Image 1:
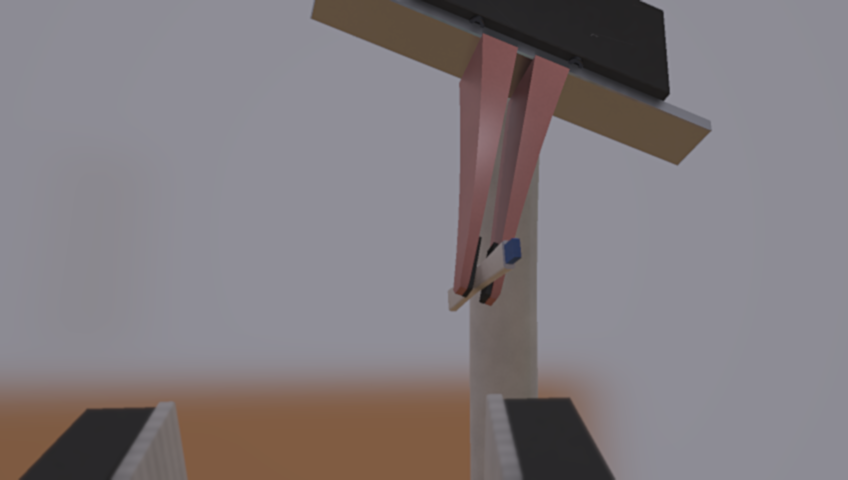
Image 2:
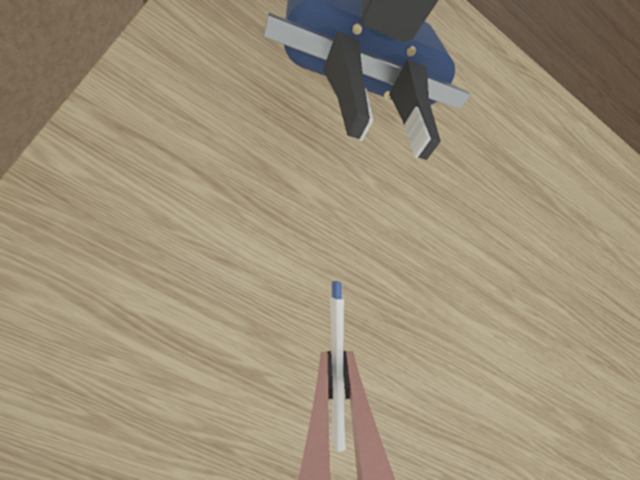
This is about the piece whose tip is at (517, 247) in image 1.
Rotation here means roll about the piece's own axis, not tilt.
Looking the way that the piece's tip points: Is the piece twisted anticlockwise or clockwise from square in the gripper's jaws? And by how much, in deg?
18 deg clockwise

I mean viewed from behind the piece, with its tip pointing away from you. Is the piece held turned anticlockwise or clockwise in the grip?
clockwise

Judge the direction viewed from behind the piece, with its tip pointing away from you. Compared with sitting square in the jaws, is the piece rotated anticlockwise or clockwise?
clockwise
